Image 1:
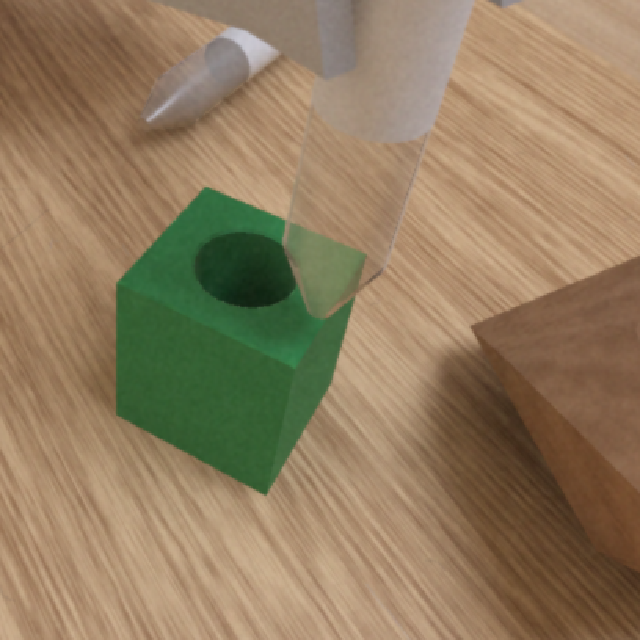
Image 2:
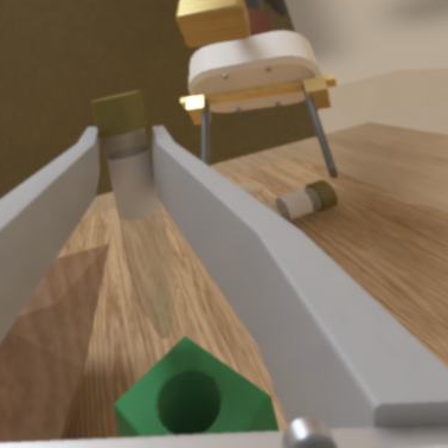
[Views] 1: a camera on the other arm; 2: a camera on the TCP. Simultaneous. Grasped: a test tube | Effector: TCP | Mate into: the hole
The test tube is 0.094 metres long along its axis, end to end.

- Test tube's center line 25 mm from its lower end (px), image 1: x=345, y=210
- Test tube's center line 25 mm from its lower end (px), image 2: x=150, y=265
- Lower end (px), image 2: x=165, y=334
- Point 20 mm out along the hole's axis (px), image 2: x=174, y=332
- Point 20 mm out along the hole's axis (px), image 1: x=258, y=191
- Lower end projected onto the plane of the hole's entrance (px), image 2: x=168, y=351
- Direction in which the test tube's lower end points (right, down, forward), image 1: [-0.08, 0.72, 0.69]
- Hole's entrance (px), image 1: x=247, y=266
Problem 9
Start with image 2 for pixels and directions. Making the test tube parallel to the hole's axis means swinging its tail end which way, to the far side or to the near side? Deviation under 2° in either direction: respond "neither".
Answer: neither
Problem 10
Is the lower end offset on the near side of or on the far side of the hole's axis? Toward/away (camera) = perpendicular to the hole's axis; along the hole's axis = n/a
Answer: Far side
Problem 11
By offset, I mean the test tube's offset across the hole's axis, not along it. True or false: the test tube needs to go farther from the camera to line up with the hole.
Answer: False
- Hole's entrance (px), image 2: x=188, y=398
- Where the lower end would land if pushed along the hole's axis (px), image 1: x=314, y=331
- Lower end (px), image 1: x=319, y=309
